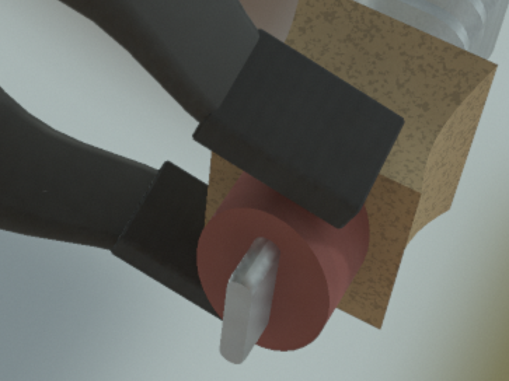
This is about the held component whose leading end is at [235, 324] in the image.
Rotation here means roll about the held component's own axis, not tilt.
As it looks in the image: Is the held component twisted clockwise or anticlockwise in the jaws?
anticlockwise
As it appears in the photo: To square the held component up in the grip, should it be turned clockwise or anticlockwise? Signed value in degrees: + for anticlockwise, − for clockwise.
-18
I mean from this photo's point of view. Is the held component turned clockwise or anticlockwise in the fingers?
anticlockwise
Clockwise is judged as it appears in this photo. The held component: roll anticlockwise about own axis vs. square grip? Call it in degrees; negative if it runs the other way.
+18
